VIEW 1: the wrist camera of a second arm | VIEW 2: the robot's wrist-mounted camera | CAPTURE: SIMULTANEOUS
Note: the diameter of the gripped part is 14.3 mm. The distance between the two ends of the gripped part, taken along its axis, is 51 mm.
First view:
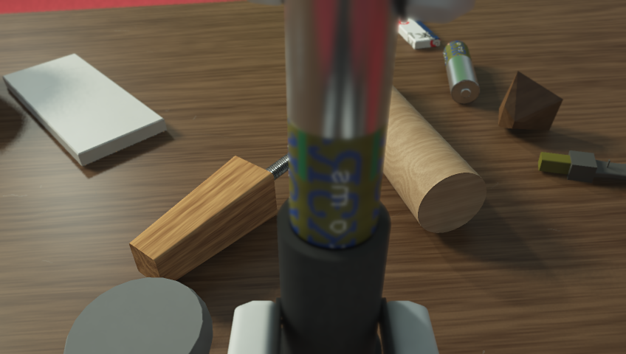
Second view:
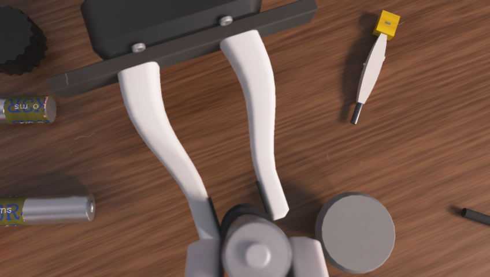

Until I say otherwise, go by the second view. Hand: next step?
It's lined up and straight, so guide it straight in.
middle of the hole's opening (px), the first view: [333, 218]
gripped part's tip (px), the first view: [333, 218]
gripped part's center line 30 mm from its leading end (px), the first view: [340, 46]
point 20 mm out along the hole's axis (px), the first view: [337, 113]
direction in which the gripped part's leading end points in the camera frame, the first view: [0.00, 0.81, 0.59]
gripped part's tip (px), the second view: [249, 236]
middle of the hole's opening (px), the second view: [249, 236]
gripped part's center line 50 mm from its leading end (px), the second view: [256, 254]
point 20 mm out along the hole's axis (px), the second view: [251, 241]
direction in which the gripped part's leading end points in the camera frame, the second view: [-0.01, 0.18, 0.98]
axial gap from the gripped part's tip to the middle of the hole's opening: 0.2 mm
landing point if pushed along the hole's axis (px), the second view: [249, 236]
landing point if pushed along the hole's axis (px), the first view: [333, 218]
